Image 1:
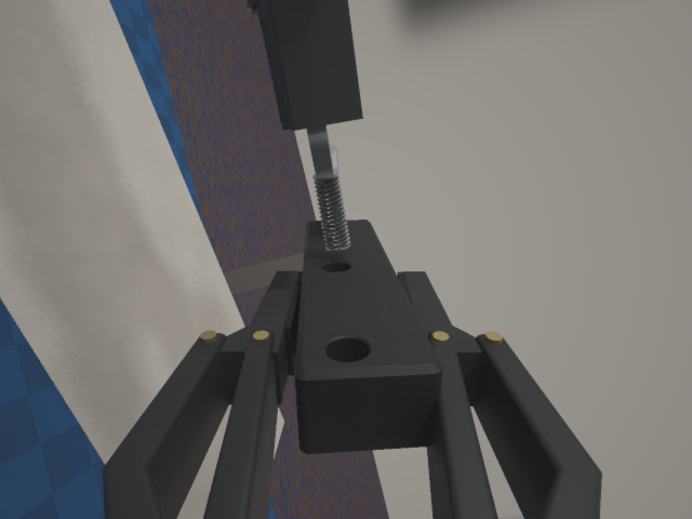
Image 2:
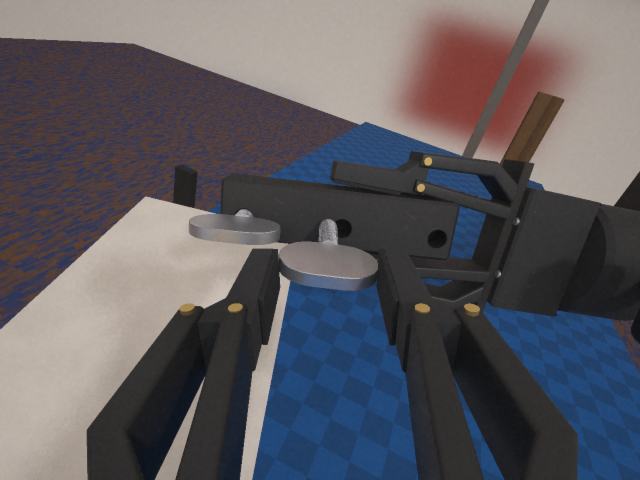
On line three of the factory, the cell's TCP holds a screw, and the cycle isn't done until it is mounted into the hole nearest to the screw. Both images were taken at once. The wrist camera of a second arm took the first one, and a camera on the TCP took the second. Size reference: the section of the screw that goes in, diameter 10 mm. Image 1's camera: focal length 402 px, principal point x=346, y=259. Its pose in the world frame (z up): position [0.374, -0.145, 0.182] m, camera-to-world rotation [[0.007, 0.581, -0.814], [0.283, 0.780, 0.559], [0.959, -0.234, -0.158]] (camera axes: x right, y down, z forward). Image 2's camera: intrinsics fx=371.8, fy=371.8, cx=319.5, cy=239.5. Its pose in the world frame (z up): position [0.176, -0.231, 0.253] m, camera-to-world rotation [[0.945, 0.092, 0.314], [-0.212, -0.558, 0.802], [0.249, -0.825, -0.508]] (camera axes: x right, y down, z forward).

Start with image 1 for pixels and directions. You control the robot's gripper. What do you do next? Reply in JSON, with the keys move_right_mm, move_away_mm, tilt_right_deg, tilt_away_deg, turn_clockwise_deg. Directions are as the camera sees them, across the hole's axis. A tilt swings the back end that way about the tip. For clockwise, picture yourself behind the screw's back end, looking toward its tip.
{"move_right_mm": -0.9, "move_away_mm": -8.2, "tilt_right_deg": 9, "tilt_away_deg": 0, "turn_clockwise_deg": 0}
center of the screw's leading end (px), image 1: x=338, y=247
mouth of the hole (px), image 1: x=336, y=266
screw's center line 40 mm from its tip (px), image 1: x=319, y=141
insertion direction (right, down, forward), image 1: [0.01, 0.94, 0.34]
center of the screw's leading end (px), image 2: x=328, y=227
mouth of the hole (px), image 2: x=341, y=229
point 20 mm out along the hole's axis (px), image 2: x=344, y=238
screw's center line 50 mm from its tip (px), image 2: x=328, y=271
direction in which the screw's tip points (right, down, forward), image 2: [0.02, -0.41, 0.91]
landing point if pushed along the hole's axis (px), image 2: x=327, y=225
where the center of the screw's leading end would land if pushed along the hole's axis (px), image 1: x=338, y=258

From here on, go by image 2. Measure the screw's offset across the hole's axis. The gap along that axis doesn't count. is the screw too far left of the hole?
yes

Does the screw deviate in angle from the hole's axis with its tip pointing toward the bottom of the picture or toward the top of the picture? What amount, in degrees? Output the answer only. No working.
up, 9°

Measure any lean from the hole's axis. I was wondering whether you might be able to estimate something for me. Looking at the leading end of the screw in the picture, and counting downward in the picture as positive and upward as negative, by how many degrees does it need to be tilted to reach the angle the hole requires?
+9°
